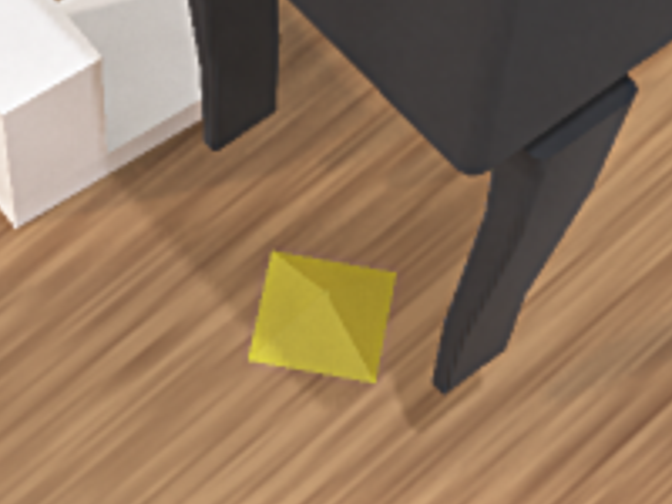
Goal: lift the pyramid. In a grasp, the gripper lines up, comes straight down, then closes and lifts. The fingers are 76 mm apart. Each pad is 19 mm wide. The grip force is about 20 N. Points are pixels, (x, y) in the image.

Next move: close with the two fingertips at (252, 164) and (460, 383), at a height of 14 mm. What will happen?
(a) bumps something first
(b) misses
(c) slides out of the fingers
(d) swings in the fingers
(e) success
b
